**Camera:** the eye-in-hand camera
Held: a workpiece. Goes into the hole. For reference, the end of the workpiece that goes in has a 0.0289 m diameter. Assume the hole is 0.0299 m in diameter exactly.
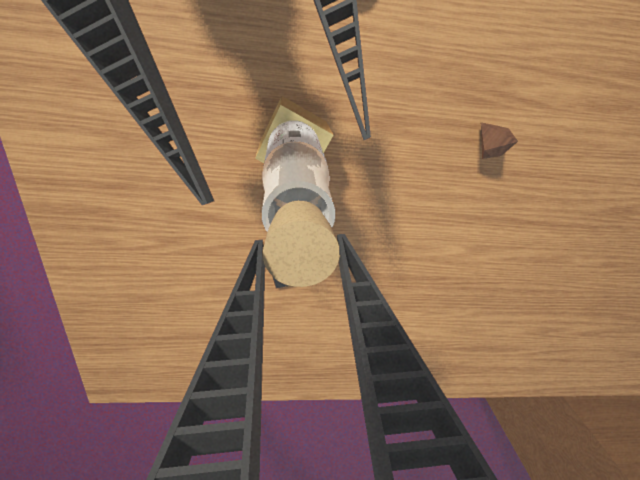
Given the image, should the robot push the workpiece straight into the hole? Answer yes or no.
Yes. It's lined up and straight, so push it straight in.
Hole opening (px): (298, 216)
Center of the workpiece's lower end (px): (299, 224)
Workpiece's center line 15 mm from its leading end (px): (300, 240)
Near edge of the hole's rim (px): (296, 187)
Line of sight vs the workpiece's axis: 26°
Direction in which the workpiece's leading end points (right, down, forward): [-0.09, -0.48, 0.87]
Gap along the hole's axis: 0.9 cm
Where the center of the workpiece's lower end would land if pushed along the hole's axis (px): (298, 216)
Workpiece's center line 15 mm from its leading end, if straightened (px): (300, 240)
